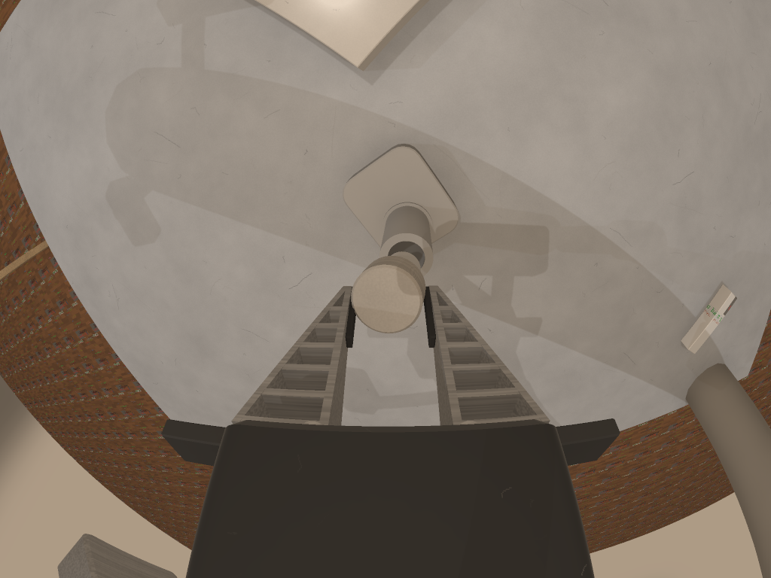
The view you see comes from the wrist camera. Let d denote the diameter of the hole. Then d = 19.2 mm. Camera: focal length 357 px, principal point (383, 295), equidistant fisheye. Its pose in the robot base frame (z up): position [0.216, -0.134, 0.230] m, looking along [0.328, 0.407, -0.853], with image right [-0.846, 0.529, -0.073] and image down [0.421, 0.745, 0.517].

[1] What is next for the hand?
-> Tilt the held component's rear end 6° right and 12° to the far side, pivoting on its tip. Move the held component 1.5 mm right and 0.5 mm to the near side. Then slide it straight in.
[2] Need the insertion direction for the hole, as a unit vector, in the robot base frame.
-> [0.00, 0.00, -1.00]
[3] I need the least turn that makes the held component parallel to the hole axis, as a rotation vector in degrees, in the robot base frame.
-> [-14, 1, 0]
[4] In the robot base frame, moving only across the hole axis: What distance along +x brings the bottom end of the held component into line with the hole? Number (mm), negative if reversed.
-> -1.5
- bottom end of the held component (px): (402, 269)
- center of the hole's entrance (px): (406, 258)
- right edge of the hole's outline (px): (424, 259)
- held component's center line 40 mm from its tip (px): (389, 295)
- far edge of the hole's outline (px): (405, 274)
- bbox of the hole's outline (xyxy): [387, 241, 424, 274]
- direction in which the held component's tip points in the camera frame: [0.18, -0.32, 0.93]
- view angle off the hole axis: 25°
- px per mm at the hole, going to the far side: 1.8
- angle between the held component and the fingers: 21°
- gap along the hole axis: 11.5 mm
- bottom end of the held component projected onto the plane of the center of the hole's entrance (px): (403, 259)
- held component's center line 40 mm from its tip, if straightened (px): (399, 315)
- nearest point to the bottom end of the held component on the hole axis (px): (405, 268)
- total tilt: 14°
